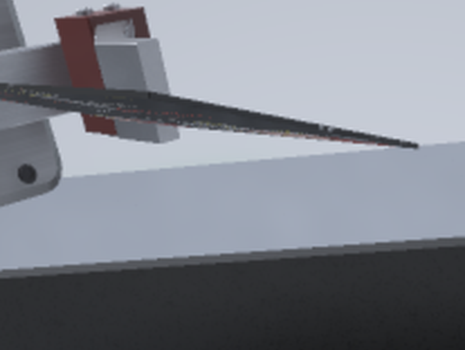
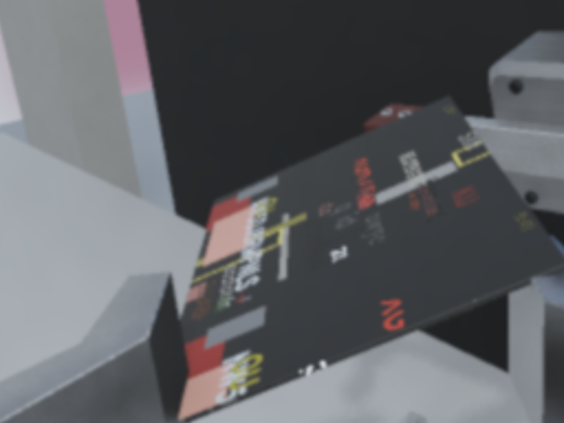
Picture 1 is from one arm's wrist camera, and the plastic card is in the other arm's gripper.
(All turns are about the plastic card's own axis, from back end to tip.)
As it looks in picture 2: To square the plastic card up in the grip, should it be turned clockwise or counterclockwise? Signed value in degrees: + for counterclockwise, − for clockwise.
-19
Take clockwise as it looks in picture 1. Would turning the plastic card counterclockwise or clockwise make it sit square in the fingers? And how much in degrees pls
19° counterclockwise
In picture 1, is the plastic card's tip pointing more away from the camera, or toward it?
Toward
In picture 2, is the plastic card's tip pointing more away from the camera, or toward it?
Away
